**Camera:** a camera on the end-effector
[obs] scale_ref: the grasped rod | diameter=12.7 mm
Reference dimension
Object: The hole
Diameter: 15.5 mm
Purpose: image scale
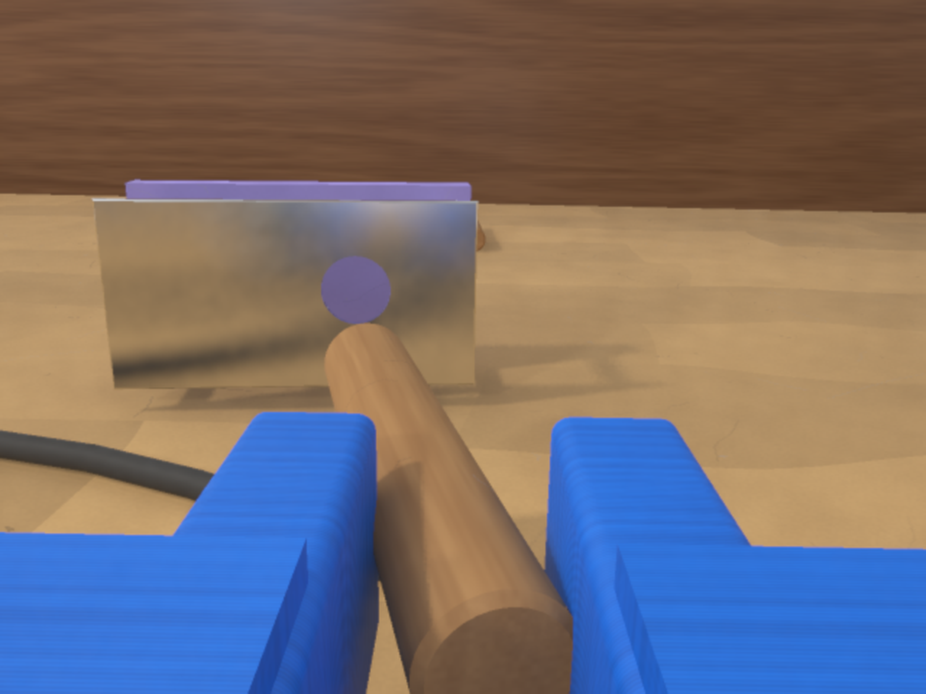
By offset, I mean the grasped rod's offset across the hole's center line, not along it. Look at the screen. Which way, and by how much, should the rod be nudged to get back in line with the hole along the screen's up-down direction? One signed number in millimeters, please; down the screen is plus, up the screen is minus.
+1.6 mm
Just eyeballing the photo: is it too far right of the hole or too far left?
It's too far right.
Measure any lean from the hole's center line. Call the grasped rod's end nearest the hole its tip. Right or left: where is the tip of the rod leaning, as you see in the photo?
left
